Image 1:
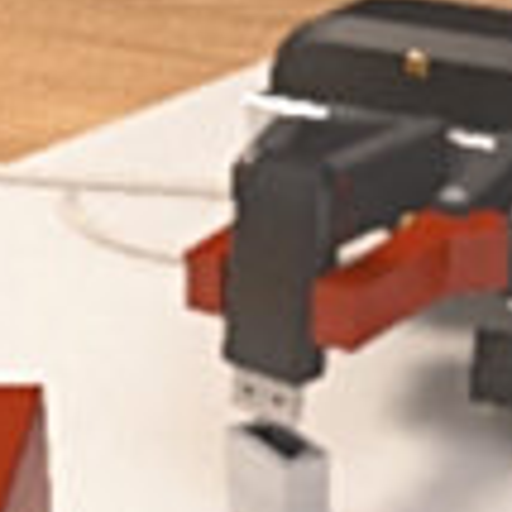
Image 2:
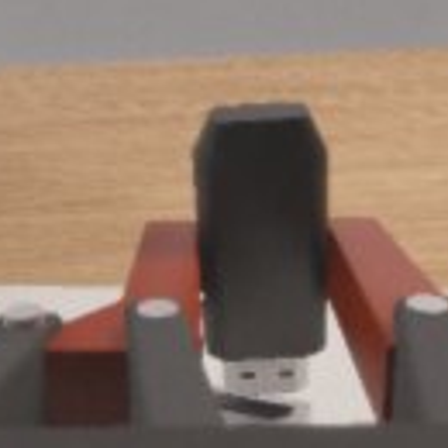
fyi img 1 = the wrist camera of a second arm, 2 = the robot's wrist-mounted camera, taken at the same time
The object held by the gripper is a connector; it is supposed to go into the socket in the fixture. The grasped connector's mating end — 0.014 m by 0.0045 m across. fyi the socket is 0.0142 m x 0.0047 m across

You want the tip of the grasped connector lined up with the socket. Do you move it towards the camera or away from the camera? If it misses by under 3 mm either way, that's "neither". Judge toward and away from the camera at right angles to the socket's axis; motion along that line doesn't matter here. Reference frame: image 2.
neither

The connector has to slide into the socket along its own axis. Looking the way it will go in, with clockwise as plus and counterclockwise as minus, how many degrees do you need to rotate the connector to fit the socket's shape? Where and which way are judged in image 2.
+22°

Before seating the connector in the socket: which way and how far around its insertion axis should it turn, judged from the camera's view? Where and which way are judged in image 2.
clockwise 22°

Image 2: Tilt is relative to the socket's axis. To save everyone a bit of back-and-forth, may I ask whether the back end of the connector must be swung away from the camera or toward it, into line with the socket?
Away

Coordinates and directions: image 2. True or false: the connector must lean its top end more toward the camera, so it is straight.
False
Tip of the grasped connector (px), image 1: (267, 413)
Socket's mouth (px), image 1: (277, 440)
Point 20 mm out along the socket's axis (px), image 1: (275, 342)
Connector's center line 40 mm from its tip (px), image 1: (288, 204)
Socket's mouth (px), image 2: (248, 406)
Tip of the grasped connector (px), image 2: (265, 387)
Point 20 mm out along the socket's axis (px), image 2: (248, 298)
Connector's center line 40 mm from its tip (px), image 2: (259, 165)
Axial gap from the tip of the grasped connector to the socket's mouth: 4.3 mm
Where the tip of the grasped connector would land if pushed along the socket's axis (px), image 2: (265, 409)
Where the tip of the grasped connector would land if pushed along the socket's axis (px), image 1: (268, 433)
